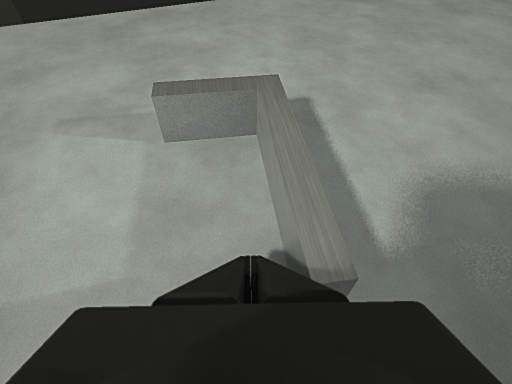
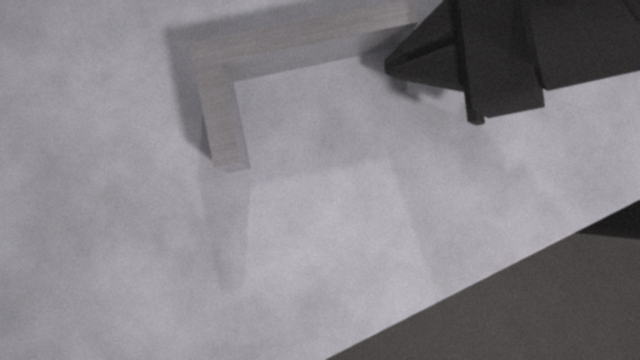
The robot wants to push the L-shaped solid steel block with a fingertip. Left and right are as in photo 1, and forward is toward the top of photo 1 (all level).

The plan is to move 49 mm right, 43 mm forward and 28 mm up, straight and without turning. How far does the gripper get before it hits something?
About 6 mm

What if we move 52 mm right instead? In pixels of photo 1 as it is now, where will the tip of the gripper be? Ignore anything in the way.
(372, 273)

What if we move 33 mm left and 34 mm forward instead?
(185, 209)

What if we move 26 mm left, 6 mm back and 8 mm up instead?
(182, 279)

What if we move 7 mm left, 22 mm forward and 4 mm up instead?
(235, 223)
